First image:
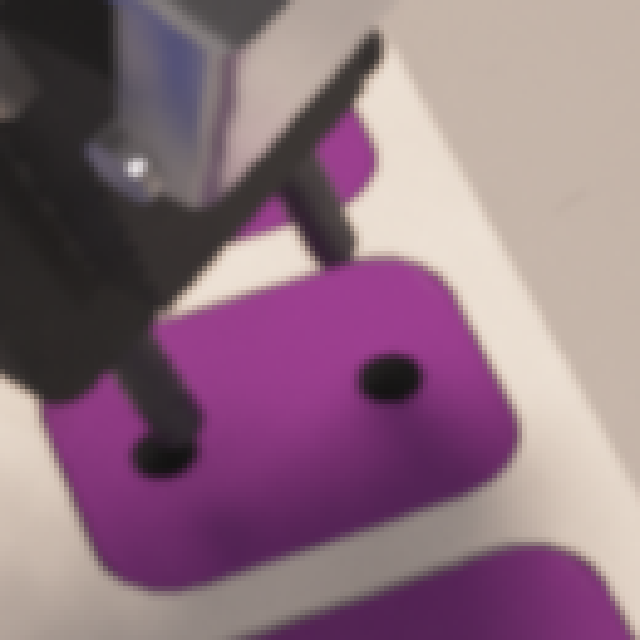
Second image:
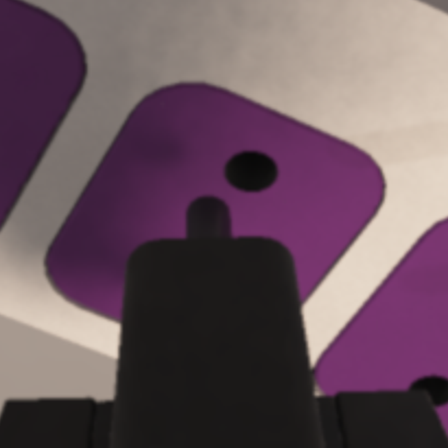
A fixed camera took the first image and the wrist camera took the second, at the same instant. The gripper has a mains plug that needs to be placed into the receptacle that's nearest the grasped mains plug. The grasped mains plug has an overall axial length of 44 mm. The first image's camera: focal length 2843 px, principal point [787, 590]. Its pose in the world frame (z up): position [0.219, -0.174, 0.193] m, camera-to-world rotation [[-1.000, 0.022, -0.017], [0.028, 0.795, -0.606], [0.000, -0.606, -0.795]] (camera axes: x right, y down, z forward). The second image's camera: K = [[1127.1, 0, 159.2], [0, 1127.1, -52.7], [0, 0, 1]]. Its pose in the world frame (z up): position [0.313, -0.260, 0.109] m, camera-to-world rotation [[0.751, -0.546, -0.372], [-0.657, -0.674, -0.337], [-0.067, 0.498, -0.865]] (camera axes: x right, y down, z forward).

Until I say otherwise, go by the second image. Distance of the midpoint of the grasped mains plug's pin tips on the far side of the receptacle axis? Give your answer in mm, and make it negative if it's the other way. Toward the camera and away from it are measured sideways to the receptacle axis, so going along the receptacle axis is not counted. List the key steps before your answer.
The second image: tip at [211, 296], receptacle at [208, 231]
The first image: tip at [258, 336], receptacle at [278, 415]
Let g be the gap along the axis, d the offset away from the second image's camera, and s the offset to the right in the second image
s ≈ 0.5 mm
In the second image it looks 6.2 mm out along the axis: 0.69 g + 0.72 d = 6.2
In the first image it looks -0.2 mm across the axis (right is positive): 0.82 d - 0.57 s = -0.2
Solving: g = 8.9 mm, d = 0.1 mm
=> 0.1
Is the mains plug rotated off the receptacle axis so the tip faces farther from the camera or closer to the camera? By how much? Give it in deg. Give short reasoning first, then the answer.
If it were straight, the mains plug would be seen about 47° from end-on
It's seen about 35° from end-on
Its back end leans 47 - 35 = 12° closer to the camera, so its tip points farther from the camera
=> Farther, 12 deg
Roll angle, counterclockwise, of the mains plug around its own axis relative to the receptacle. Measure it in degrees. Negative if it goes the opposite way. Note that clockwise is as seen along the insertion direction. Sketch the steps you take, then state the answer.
Across its tip, its midline runs from [190, 296] to [232, 295]
Matched to the receptacle, that would run from [192, 287] to [229, 304]
So it's rolled about 29° counterclockwise
=> 29
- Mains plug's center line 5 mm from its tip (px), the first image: [237, 300]
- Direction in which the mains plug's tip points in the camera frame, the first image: [0.17, 0.49, 0.86]
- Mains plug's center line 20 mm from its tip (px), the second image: [216, 440]
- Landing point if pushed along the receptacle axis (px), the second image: [213, 232]
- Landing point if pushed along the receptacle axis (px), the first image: [275, 412]
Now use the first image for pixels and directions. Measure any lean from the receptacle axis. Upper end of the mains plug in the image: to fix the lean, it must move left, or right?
right
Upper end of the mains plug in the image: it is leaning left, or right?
left
